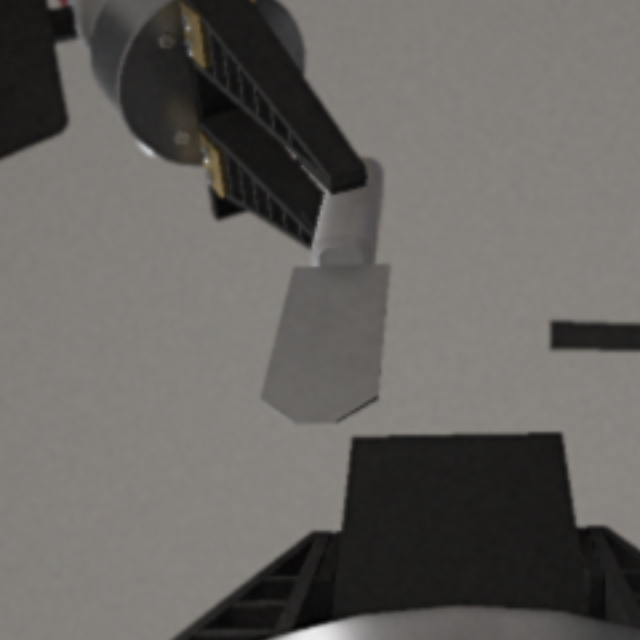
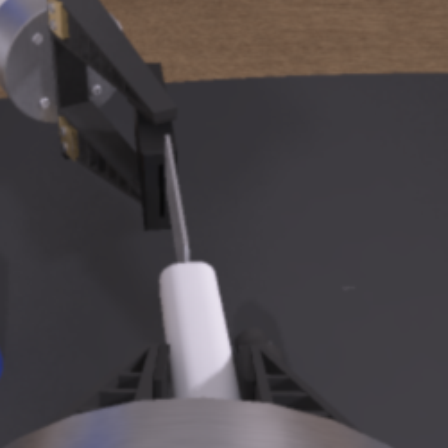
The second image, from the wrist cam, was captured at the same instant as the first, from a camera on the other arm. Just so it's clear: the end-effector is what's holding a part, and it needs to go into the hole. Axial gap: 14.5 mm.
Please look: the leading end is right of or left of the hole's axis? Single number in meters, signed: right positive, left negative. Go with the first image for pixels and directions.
-0.024
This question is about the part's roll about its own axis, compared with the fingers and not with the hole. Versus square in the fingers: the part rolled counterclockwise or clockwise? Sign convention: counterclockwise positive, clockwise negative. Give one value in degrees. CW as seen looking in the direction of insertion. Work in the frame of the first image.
0
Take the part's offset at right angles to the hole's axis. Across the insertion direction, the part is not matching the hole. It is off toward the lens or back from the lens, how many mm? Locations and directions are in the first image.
Back from the lens, 4 mm.
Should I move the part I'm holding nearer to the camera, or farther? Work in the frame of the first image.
I should move it nearer.
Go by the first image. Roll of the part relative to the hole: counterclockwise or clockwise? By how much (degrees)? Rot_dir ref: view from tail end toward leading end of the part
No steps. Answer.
0°
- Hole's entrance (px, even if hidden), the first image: (454, 464)
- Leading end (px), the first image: (314, 423)
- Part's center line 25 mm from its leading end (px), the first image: (326, 352)
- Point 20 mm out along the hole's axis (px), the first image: (453, 399)
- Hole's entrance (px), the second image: (161, 191)
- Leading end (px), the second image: (166, 152)
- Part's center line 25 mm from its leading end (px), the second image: (173, 195)
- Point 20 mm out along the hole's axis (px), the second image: (166, 224)
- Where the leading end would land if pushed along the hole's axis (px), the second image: (162, 130)
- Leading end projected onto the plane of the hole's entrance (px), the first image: (307, 471)
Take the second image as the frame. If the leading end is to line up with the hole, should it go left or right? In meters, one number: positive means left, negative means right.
+0.003
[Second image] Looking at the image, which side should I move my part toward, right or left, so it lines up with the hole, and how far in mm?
Left, 3 mm
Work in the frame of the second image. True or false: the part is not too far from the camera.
True
